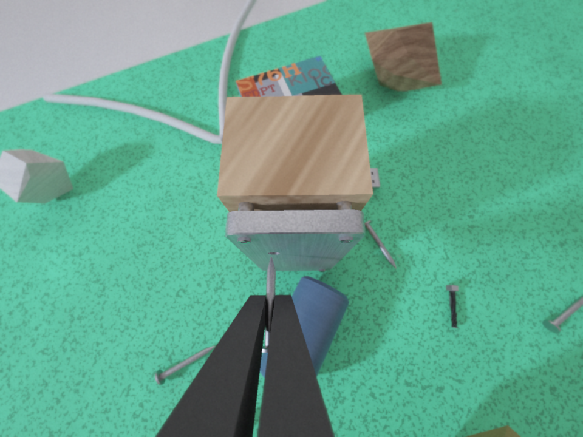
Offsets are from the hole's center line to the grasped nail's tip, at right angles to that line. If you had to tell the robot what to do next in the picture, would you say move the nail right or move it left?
I'd say move it right.
